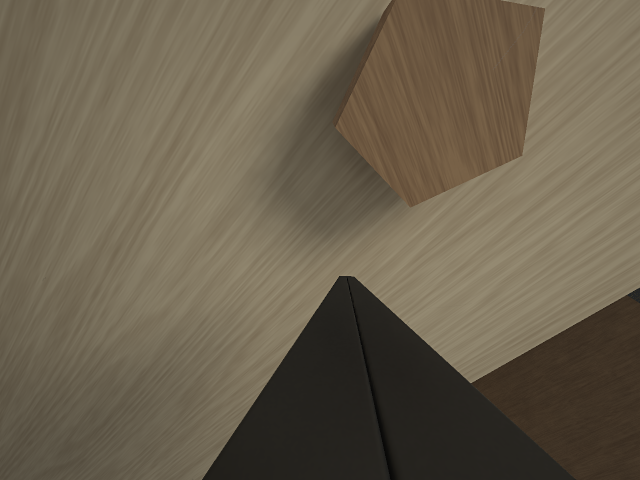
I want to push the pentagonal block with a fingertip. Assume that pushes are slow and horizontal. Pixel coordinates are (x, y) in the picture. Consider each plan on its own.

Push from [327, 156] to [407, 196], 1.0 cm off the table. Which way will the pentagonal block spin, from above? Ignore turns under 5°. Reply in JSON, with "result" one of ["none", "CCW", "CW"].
{"result": "CCW"}

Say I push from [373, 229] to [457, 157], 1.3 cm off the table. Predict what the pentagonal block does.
It slides, and turns counterclockwise by about 30° (seen from above).

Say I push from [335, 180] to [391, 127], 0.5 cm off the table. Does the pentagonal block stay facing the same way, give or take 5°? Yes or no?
Yes

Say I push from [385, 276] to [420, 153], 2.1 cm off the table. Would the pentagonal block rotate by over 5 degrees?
No
